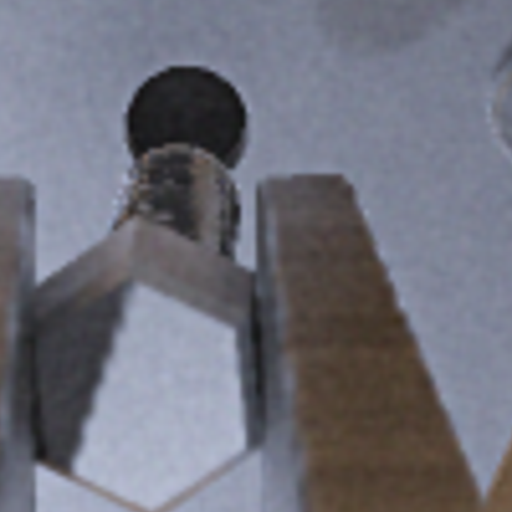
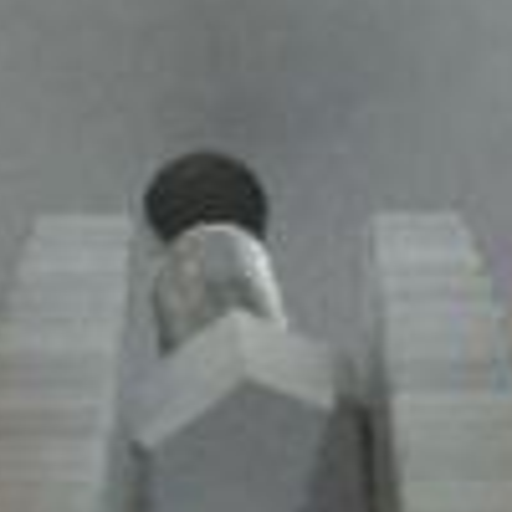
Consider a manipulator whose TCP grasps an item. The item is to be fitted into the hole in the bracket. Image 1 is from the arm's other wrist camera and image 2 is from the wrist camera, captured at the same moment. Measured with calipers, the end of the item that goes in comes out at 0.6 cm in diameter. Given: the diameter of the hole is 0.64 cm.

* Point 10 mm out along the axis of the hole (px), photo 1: (190, 193)
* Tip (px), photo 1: (180, 203)
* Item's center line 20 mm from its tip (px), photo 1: (146, 367)
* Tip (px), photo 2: (214, 286)
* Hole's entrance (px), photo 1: (186, 128)

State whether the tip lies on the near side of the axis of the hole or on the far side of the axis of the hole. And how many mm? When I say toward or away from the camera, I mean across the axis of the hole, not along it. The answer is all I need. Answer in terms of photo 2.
Near side, 0.4 mm
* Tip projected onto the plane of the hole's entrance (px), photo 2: (215, 209)

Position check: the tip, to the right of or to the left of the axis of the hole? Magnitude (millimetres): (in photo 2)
Right, 0.5 mm
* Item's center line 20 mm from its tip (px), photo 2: (253, 466)
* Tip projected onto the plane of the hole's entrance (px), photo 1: (176, 134)
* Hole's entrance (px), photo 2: (205, 215)
